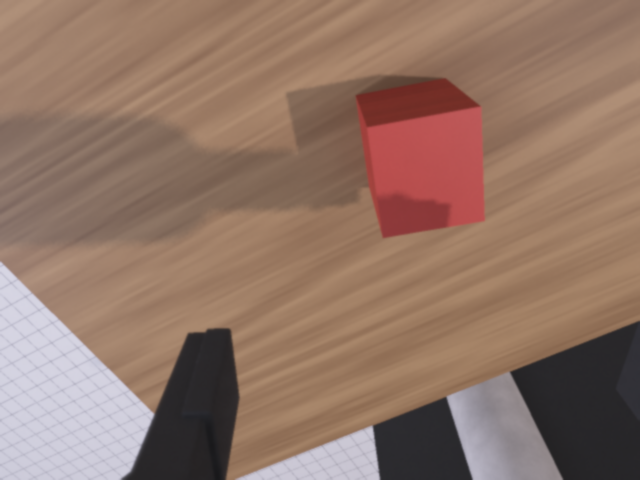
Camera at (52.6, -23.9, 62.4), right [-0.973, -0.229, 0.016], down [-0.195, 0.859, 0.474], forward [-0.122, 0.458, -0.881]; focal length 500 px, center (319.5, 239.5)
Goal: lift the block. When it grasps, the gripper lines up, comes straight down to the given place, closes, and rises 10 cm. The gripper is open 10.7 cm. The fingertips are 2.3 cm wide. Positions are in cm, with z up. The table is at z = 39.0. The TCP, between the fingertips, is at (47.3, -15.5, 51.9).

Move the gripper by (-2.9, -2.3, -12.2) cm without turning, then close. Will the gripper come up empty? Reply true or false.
false

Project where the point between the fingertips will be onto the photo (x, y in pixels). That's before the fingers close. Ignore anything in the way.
(451, 157)

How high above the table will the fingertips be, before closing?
0.7 cm

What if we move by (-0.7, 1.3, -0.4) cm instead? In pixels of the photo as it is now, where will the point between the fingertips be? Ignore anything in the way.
(436, 387)

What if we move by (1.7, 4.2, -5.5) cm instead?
(327, 337)

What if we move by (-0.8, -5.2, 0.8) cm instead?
(553, 209)

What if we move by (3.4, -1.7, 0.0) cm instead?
(323, 286)

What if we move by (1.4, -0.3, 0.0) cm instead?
(385, 342)

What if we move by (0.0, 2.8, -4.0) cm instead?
(383, 341)
